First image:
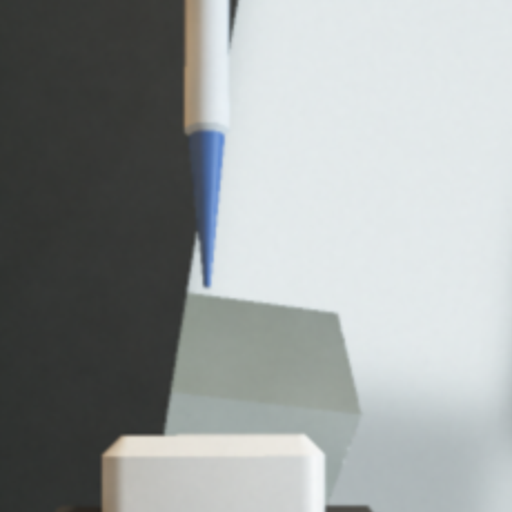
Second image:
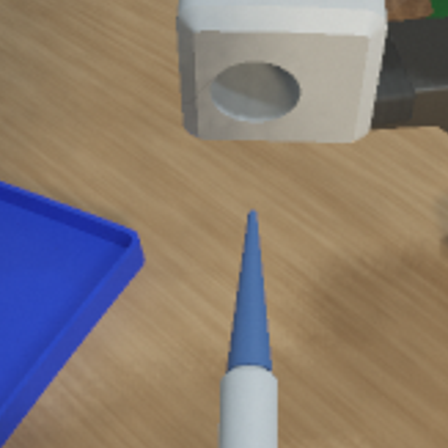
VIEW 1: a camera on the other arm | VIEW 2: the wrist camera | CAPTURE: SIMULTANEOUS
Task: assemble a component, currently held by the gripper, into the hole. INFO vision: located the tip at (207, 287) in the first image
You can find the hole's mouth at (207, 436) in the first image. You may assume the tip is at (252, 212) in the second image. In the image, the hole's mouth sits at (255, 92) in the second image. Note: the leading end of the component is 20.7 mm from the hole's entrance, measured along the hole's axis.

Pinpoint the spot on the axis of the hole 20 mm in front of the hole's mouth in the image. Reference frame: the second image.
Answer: (252, 208)
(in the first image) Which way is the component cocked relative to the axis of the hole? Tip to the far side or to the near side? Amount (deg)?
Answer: 0°
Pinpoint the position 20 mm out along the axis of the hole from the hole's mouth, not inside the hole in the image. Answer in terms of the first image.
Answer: (207, 292)
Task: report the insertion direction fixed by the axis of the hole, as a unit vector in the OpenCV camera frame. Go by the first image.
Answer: [0.01, 1.00, -0.05]
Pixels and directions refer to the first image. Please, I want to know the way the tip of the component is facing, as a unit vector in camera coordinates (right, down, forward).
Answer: [0.01, 1.00, -0.05]
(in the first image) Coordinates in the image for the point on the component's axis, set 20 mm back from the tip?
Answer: (206, 152)
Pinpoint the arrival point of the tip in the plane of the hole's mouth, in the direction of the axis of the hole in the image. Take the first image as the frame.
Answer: (207, 436)
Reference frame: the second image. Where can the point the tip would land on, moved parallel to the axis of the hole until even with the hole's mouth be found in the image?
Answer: (255, 92)
